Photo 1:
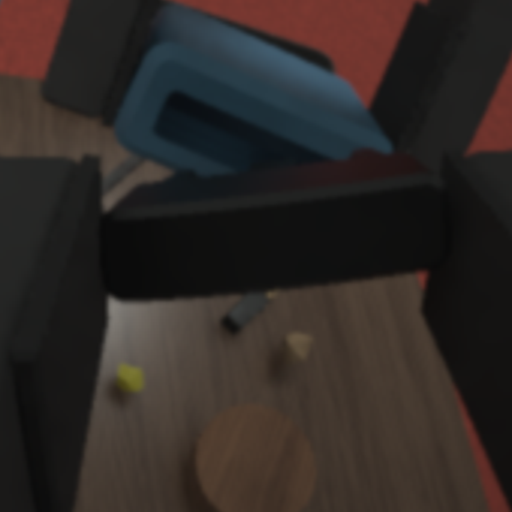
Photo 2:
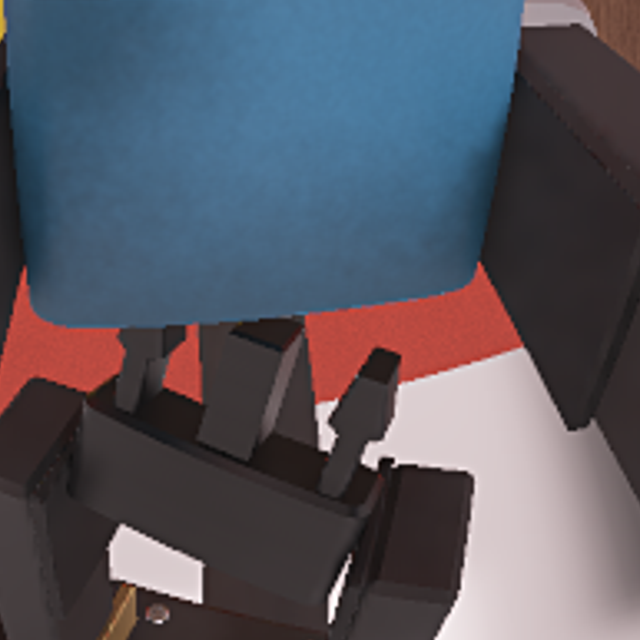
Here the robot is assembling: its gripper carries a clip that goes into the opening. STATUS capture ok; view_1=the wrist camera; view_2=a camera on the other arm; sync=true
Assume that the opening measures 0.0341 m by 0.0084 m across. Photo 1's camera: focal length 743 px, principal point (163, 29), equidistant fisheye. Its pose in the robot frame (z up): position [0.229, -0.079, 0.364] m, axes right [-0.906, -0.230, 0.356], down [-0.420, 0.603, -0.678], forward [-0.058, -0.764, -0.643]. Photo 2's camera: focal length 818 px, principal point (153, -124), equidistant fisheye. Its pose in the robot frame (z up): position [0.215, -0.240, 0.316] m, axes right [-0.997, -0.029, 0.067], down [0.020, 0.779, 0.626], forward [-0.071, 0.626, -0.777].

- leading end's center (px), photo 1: (276, 184)
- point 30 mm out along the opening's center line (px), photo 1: (276, 245)
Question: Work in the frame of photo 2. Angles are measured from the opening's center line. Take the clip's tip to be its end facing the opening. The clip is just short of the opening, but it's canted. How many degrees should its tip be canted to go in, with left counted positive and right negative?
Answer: +10°
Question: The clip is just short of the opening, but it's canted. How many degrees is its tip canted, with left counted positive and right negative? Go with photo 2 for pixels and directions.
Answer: -10°
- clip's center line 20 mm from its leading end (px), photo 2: (228, 456)
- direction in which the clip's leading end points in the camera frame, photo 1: [0.16, 0.03, 0.99]
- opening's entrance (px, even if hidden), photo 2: (252, 267)
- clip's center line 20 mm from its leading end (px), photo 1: (275, 213)
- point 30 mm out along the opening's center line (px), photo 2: (238, 443)
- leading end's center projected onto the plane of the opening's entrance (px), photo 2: (274, 264)
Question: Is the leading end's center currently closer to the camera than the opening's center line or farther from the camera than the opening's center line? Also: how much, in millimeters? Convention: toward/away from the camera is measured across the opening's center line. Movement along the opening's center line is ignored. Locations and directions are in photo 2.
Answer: 1 mm farther
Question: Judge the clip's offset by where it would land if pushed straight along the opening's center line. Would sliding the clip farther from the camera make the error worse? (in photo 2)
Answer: Yes
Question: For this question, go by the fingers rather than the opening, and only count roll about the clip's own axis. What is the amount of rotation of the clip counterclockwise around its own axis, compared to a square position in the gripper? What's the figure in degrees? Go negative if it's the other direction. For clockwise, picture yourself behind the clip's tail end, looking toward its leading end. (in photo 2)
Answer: 7
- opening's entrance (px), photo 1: (257, 153)
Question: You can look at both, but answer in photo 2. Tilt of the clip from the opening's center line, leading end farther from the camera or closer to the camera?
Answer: farther
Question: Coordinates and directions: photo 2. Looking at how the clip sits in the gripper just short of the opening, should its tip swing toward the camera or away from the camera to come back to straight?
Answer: Its tip should swing 13° toward the camera.
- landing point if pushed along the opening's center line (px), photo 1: (270, 160)
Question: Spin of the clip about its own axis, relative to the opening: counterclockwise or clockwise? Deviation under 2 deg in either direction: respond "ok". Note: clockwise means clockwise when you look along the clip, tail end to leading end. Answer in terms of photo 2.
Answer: counterclockwise
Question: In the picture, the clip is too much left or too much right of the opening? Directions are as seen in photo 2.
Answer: Too much right
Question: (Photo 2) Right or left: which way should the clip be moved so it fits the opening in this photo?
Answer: left
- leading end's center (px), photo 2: (269, 326)
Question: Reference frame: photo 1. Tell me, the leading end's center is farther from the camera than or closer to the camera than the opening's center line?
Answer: farther
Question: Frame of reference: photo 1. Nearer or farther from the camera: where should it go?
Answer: nearer
